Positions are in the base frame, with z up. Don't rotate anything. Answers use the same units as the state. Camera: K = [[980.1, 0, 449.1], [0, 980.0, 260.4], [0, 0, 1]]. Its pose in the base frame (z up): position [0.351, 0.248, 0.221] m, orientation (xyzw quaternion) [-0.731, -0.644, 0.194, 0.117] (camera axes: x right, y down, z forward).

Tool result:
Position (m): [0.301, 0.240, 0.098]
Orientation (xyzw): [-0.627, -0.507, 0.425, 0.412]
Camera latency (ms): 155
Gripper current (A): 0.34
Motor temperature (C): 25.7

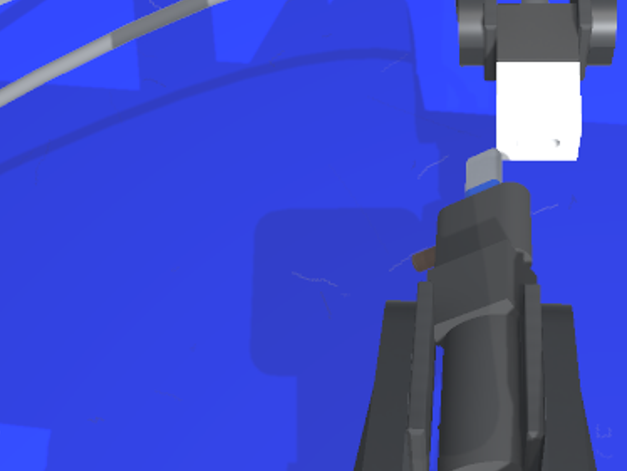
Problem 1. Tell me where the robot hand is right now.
[0.301, 0.240, 0.098]
